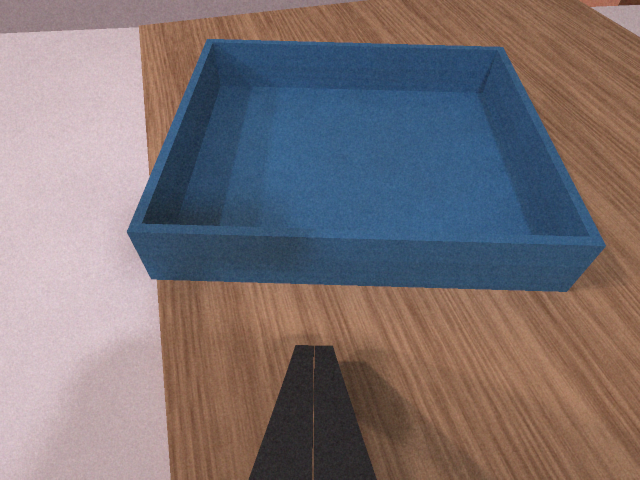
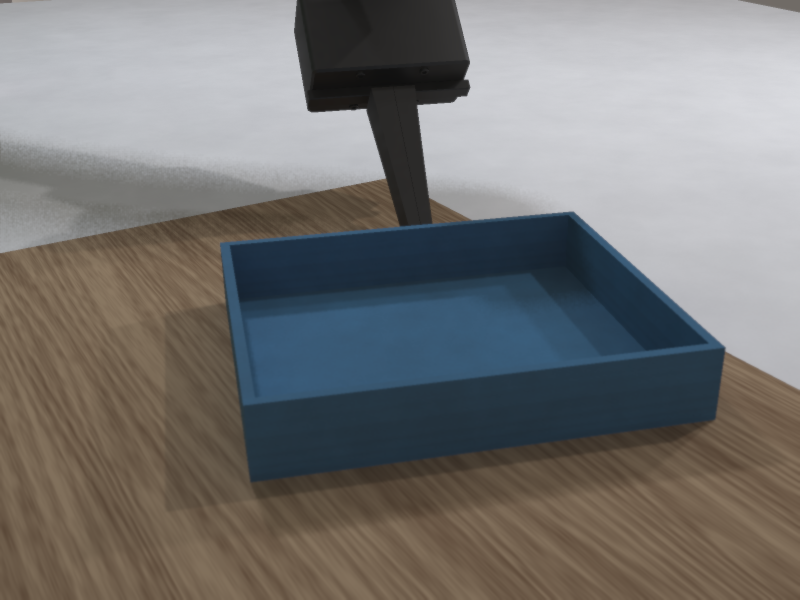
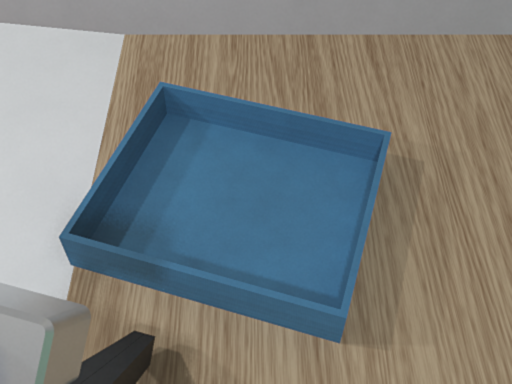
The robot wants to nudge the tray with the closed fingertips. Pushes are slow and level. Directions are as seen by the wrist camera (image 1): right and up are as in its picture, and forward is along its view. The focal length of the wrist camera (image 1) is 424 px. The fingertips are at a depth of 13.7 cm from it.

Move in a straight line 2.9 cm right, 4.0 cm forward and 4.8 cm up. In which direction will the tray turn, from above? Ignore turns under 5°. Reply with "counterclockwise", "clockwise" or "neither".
counterclockwise
